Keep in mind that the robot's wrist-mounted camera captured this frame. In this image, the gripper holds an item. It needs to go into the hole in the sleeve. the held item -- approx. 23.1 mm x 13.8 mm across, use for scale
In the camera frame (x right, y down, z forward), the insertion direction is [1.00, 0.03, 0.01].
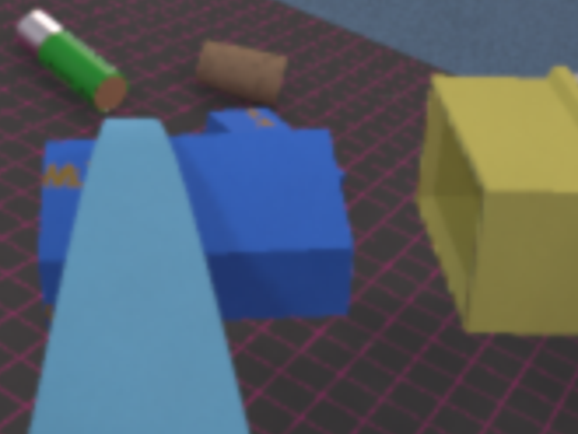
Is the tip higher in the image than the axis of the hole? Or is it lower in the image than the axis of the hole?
lower
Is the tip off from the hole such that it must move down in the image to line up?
no
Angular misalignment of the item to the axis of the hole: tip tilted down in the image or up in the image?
up
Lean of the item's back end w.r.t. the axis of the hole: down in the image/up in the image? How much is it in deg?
4 degrees down
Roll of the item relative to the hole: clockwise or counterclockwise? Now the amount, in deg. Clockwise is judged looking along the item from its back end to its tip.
13 degrees clockwise
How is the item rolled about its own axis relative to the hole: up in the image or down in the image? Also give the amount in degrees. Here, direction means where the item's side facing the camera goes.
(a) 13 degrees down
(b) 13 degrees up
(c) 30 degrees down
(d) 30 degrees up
a
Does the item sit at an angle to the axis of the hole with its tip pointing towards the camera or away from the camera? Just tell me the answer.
towards
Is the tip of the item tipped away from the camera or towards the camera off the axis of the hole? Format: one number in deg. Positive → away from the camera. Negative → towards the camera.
-3
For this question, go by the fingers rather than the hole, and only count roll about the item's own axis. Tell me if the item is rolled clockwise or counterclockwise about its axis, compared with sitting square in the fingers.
clockwise
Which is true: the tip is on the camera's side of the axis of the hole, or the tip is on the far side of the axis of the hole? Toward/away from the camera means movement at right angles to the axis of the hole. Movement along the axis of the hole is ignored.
camera's side
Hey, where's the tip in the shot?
[338, 218]
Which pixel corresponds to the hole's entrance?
[446, 196]
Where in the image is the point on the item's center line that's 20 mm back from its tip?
[200, 224]
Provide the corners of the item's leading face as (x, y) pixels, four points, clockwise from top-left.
[328, 128], [353, 247], [348, 314], [325, 194]
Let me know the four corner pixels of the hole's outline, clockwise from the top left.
[433, 105], [476, 197], [461, 296], [421, 195]
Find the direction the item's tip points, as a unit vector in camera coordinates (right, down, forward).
[1.00, -0.05, -0.02]
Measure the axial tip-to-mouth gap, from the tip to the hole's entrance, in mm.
18.7
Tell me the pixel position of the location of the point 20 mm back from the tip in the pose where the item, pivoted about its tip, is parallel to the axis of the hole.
[200, 215]
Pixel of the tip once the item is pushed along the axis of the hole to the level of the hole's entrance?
[467, 221]
